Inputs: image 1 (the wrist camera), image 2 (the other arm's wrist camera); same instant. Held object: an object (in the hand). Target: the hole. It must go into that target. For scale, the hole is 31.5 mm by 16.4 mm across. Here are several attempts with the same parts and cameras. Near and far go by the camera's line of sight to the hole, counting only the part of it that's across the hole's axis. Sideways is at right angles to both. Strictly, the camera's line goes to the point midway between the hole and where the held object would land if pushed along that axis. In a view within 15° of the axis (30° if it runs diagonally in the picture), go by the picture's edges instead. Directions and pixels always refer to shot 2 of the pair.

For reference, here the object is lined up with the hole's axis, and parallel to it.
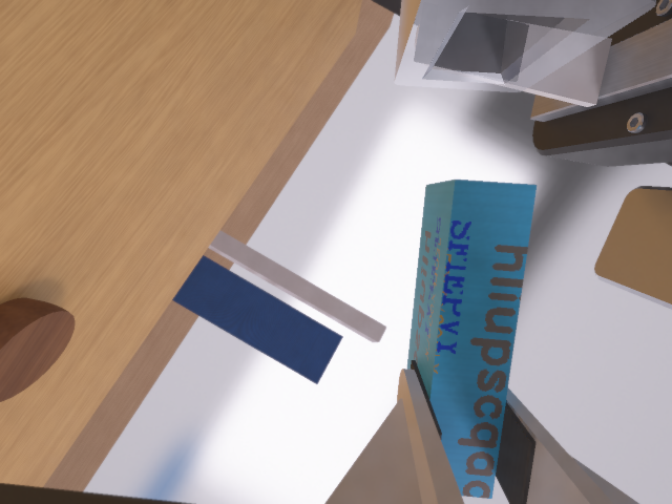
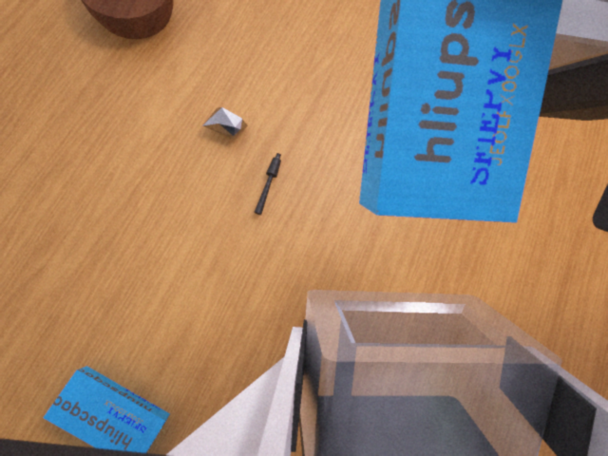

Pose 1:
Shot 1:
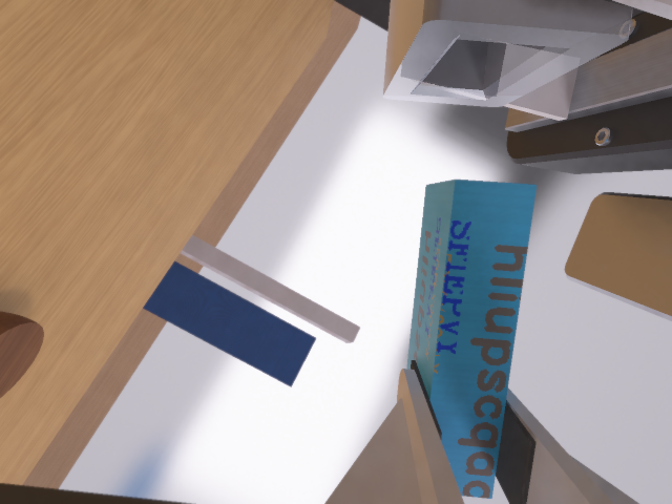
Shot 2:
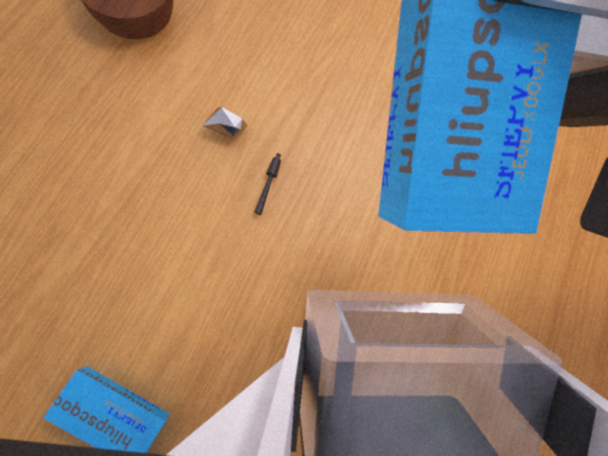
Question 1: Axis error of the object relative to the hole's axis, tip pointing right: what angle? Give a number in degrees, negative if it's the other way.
1
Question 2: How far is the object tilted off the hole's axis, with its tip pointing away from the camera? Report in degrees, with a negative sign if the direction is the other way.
0
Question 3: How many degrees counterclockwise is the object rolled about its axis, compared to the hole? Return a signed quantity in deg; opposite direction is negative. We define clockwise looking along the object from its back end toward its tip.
4
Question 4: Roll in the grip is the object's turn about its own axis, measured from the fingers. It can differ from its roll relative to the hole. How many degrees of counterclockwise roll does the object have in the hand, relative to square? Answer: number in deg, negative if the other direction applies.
0
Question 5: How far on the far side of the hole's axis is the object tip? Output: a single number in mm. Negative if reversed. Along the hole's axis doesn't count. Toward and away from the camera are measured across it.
2.0
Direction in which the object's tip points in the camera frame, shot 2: [-0.06, 0.97, 0.21]

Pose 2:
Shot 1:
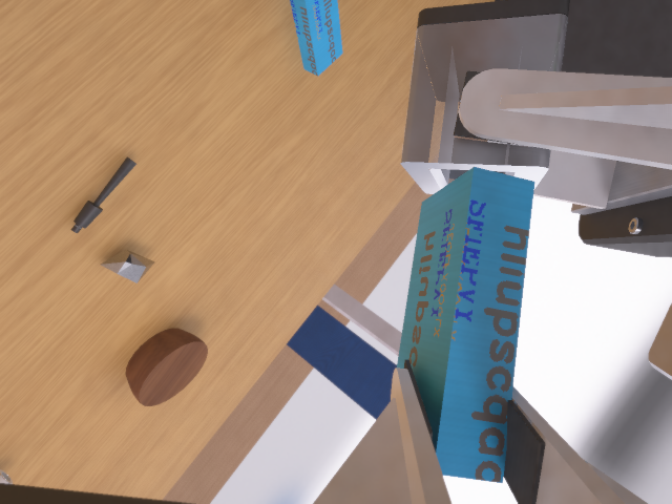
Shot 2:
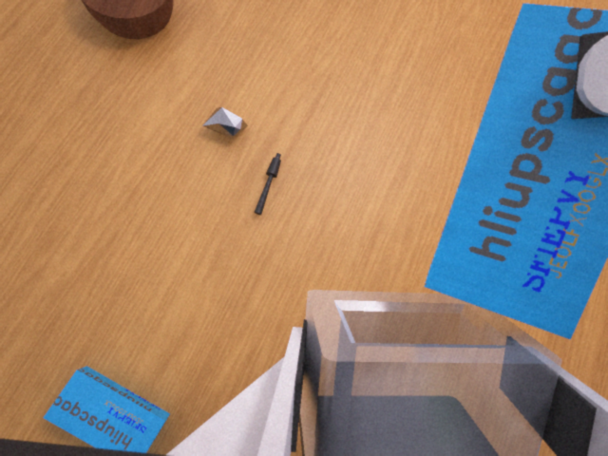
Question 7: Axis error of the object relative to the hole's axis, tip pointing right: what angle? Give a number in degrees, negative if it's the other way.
-9
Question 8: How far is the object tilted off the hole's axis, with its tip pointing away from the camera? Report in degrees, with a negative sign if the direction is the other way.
-5
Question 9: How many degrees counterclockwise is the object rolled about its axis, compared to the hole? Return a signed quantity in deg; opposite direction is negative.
-28
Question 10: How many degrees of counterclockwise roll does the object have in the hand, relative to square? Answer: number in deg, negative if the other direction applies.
-11
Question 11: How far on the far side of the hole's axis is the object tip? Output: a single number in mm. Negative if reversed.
8.0
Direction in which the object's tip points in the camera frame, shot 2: [-0.25, 0.95, 0.20]

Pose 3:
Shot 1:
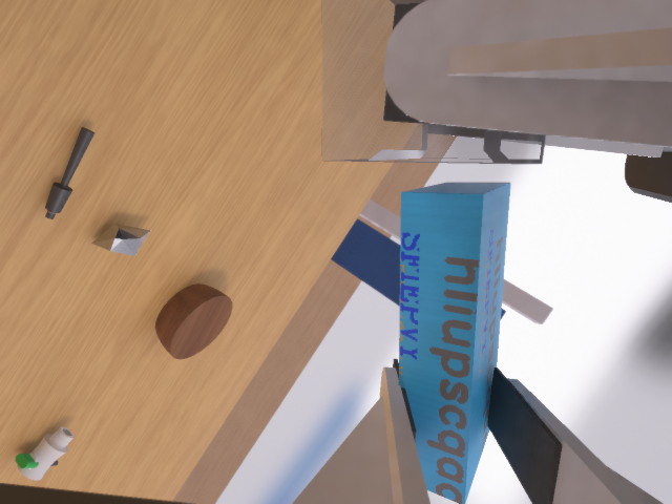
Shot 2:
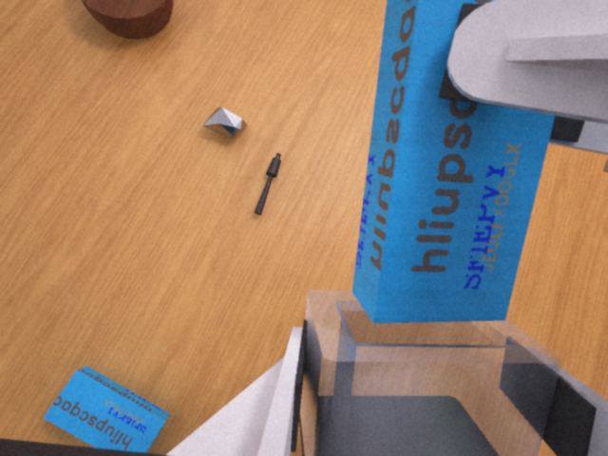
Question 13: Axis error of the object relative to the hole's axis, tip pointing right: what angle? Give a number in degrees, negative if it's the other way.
-1
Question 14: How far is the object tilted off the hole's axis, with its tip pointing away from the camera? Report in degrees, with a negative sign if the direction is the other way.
2
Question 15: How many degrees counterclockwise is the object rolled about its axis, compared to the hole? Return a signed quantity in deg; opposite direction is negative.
5
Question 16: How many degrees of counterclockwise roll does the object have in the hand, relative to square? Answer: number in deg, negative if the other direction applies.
28
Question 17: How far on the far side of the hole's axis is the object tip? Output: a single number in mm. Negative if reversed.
-2.8
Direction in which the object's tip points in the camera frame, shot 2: [-0.08, 0.96, 0.25]

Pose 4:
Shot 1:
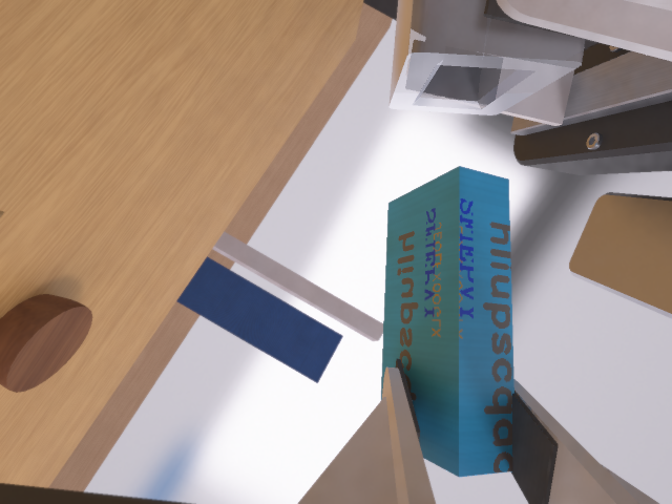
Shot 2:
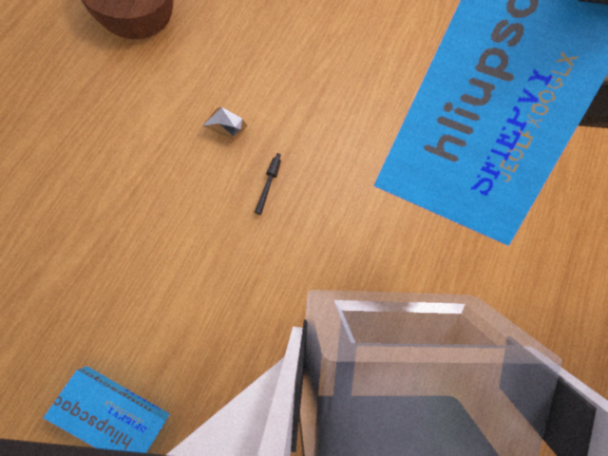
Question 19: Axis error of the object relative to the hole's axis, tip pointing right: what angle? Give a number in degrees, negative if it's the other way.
-18
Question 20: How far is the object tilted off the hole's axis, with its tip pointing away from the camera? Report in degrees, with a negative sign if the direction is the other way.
-7
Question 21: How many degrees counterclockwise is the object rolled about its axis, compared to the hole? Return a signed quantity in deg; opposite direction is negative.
-25
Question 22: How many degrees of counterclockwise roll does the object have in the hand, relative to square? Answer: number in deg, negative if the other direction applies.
-25
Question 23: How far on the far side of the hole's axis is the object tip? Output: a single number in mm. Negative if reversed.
3.5
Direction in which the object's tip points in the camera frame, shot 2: [-0.39, 0.90, 0.20]

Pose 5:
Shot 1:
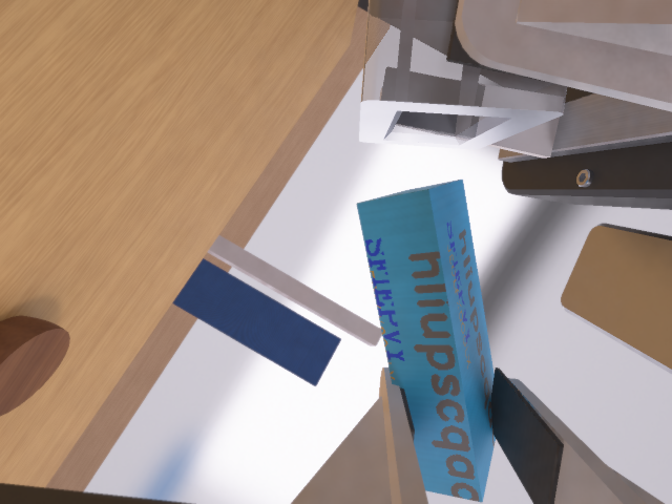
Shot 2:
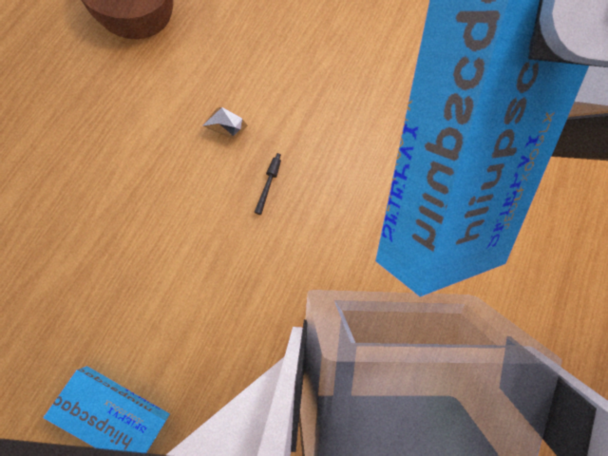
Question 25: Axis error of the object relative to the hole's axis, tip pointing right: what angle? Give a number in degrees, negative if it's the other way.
-6
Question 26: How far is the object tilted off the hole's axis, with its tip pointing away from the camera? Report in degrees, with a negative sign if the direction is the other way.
15
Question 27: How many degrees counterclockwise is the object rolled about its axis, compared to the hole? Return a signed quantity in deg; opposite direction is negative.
26
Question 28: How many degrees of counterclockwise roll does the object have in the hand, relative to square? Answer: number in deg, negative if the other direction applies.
26
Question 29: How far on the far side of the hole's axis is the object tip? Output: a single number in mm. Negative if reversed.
6.0
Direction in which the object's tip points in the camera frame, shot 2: [-0.08, 0.88, 0.48]
